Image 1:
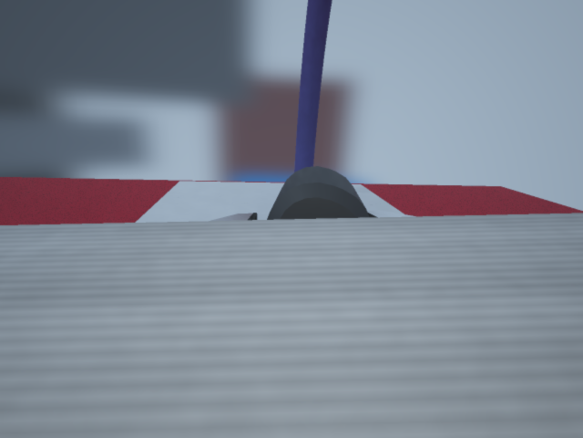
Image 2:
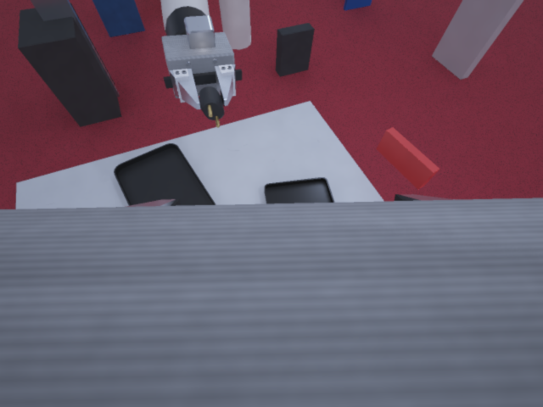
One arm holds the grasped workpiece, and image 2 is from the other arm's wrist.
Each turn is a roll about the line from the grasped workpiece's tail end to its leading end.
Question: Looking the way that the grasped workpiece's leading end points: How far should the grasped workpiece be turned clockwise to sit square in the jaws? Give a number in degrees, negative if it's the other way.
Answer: -22

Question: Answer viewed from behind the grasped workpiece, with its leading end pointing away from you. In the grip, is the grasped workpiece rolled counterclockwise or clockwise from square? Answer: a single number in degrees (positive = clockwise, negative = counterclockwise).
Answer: 22

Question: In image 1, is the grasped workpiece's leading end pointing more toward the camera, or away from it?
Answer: away
